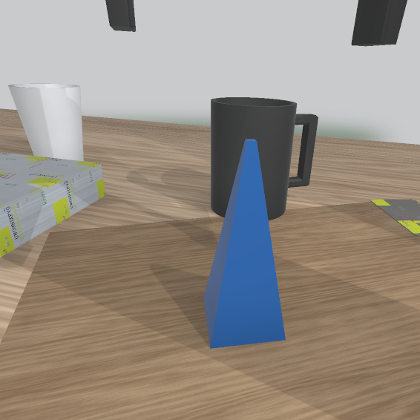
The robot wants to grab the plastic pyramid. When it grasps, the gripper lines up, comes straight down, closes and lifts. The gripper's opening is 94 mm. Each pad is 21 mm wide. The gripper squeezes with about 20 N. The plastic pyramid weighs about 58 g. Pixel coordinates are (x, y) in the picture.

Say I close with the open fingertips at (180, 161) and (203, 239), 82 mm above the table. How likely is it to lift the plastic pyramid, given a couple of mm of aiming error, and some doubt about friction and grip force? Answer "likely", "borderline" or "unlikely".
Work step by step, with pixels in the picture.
Way in: clear.
Between the pads: nothing. They close 12 mm to the side of it.
Answer: unlikely
